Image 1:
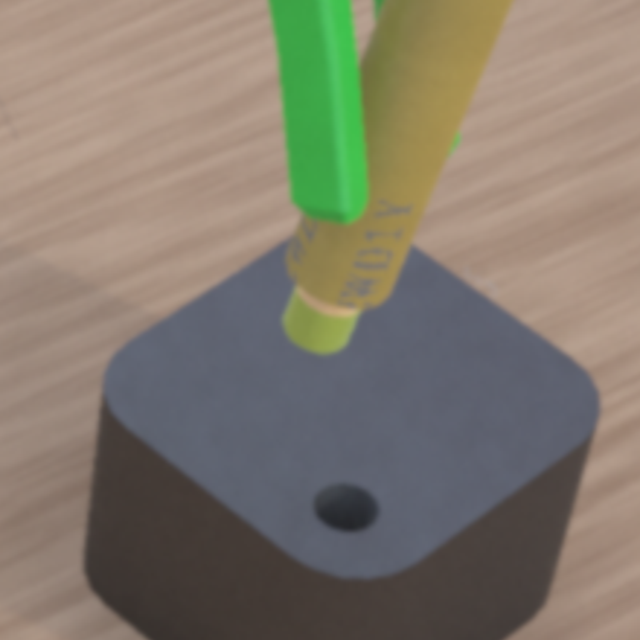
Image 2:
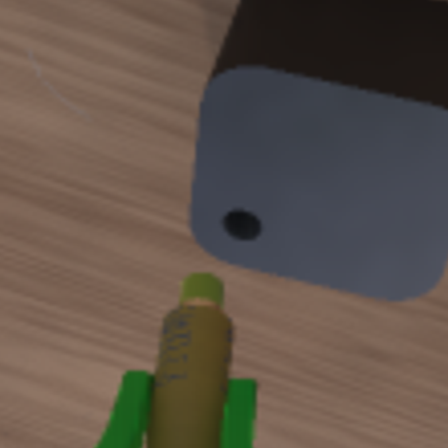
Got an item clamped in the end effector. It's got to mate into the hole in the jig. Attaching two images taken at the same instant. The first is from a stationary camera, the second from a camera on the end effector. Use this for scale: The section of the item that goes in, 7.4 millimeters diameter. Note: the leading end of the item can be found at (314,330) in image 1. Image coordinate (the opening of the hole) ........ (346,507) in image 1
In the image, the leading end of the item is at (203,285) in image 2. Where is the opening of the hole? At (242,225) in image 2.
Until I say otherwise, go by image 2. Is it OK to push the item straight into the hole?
No. Swing the item's tail end 9° left and 4° towards the camera, pivoting on its tip. Move the item 0.3 cm right and 0.7 cm away from the camera. Then slide it straight in.
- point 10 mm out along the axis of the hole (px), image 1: (358,446)
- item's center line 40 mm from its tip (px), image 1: (433,37)
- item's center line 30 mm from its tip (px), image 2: (185,437)
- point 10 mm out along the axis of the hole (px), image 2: (230,261)
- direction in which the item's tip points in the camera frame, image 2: [0.07, -0.82, 0.57]
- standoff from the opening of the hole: 2.4 cm
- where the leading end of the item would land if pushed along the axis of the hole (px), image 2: (234,194)
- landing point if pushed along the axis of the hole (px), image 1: (287,482)
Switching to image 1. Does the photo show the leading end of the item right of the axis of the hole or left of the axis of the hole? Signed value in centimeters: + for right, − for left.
-0.7
